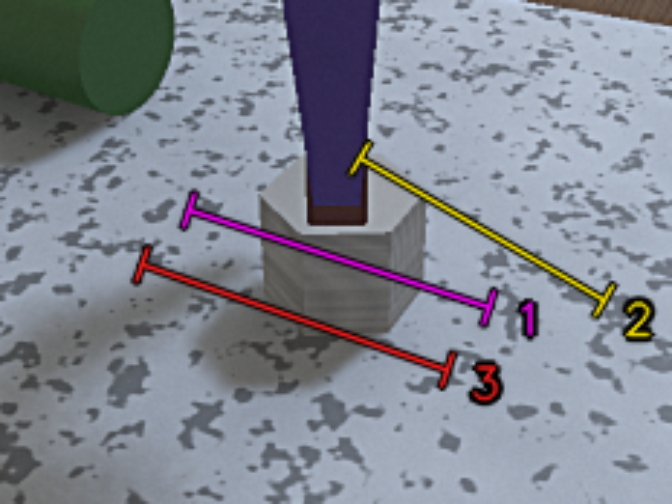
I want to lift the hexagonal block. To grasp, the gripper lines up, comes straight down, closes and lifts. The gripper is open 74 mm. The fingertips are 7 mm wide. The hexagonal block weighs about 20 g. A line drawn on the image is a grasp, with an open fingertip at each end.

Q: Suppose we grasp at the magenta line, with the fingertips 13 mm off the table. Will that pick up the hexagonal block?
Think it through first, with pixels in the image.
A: Open fingertips: [189, 210] and [488, 307]
Way in: clear.
The fingers overlap it by 13 mm from their tips.
Width at the pads: 30 mm
Once gripped, the pads press on it head-on.
Weight: about 20 g
Center of mass: [343, 242], 6 mm horizontally from the middle of where it's gripped
The pads can hold that.
Answer: Yes
